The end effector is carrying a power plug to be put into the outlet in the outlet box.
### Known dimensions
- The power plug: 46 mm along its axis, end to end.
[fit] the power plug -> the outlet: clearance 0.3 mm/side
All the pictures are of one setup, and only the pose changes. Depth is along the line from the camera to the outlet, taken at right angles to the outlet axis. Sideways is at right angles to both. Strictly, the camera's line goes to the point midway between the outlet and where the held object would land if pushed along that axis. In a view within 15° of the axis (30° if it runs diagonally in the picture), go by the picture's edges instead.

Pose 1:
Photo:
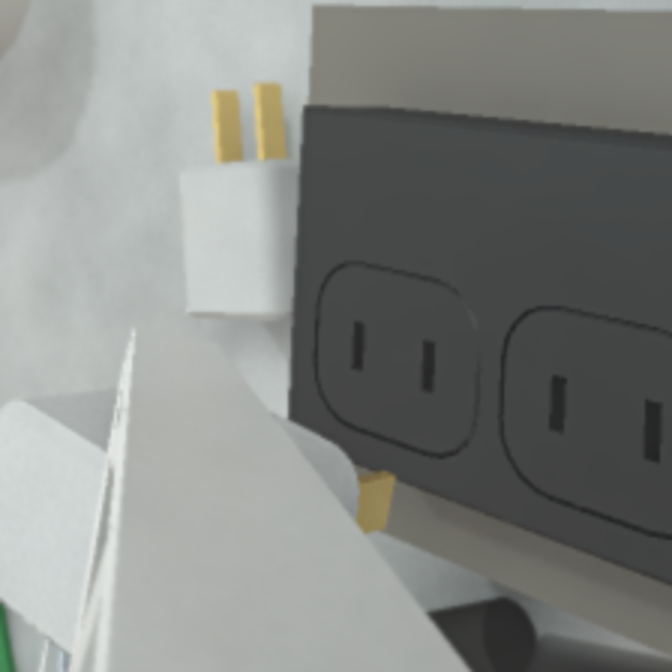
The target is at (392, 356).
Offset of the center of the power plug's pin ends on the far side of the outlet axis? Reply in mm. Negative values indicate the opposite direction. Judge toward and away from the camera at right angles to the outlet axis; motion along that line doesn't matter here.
-9
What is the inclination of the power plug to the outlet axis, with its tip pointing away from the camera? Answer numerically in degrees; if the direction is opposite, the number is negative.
6
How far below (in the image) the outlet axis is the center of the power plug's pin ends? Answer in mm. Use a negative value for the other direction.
13
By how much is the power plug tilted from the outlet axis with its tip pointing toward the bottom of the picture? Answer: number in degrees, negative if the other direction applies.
1

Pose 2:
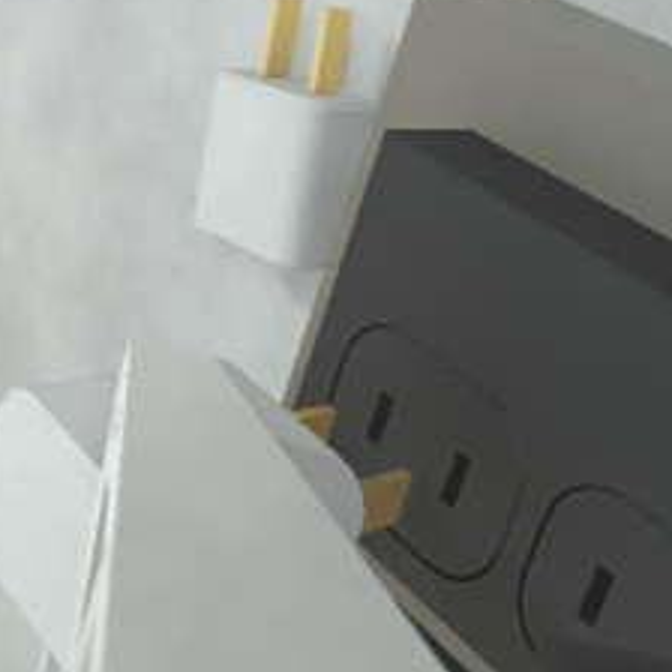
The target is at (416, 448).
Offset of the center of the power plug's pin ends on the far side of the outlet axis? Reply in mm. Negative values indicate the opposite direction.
0
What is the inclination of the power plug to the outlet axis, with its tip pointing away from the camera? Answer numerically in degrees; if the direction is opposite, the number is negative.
0
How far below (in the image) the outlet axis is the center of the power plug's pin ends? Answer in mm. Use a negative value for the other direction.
0
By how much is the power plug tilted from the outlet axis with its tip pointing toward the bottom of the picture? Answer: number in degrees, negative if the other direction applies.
0

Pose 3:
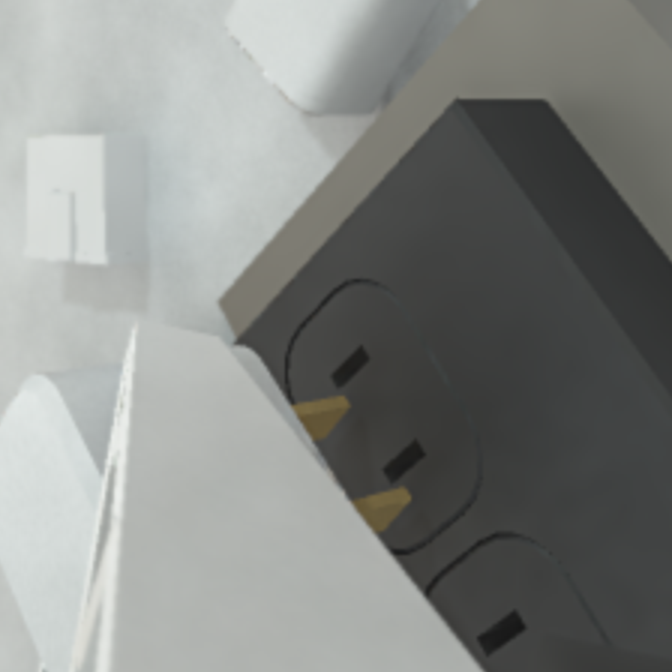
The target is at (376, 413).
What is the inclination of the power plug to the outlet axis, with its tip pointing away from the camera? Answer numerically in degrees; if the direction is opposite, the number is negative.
0
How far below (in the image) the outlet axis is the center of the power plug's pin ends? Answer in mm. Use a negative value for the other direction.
5
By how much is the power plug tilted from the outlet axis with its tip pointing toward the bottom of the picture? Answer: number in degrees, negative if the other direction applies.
0

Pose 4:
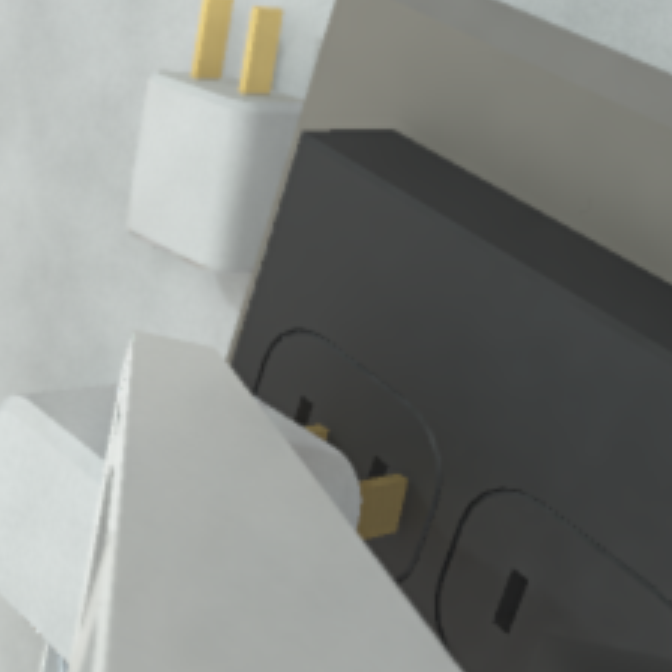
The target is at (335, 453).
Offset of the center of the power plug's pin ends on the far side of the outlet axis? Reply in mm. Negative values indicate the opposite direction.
-3
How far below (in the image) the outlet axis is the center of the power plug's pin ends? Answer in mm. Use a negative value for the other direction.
3
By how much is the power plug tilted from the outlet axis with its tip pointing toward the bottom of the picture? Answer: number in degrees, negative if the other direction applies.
3
